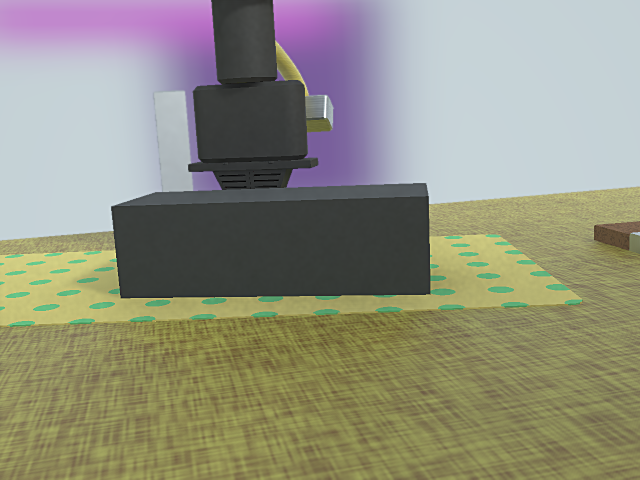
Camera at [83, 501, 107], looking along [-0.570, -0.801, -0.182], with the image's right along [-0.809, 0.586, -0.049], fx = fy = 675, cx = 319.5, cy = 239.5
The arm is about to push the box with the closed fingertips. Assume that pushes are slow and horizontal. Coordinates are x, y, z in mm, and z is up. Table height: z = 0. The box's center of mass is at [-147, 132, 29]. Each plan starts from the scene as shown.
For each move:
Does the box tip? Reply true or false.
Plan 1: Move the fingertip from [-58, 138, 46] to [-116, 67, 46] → false
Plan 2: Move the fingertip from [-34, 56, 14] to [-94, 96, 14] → false
